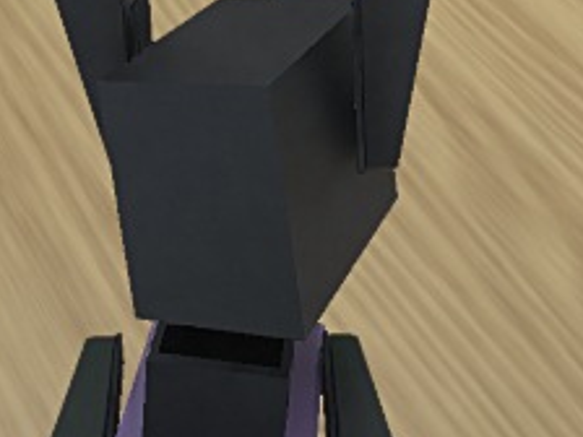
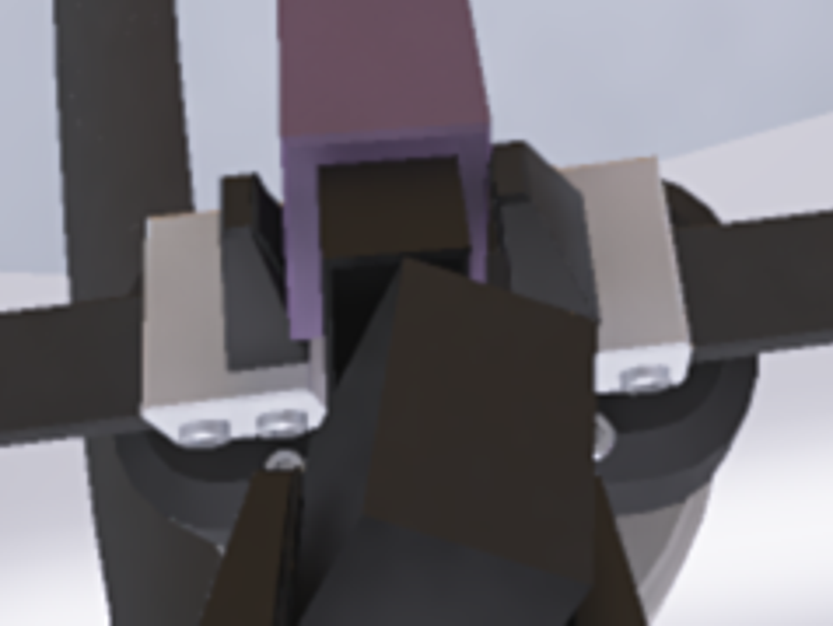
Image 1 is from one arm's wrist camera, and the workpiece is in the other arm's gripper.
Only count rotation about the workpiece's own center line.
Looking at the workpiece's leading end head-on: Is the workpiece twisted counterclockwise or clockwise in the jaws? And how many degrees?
counterclockwise, 19°
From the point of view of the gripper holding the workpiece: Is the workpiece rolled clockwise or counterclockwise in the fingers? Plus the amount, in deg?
clockwise, 19°
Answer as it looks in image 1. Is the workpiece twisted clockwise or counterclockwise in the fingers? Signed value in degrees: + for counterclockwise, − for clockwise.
-19
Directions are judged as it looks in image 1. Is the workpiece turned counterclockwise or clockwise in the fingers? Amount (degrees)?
clockwise, 19°
